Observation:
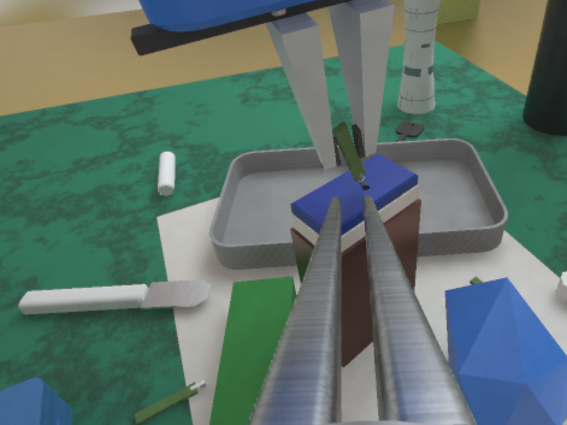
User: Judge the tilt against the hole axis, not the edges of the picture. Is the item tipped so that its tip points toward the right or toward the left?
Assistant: Its tip points toward the right.
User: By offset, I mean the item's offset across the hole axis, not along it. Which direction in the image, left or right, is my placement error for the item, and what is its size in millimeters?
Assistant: Left, 1 mm
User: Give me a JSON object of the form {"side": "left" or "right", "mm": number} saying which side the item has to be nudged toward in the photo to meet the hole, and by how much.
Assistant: {"side": "right", "mm": 1}
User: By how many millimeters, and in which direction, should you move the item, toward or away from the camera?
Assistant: 3 mm away from the camera
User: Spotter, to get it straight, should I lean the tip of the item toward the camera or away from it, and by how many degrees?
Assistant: Toward the camera, 14°
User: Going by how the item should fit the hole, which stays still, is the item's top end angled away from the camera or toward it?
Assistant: The top end is angled 14 degrees toward the camera.
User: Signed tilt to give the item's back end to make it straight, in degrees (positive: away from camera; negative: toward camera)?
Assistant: +14°
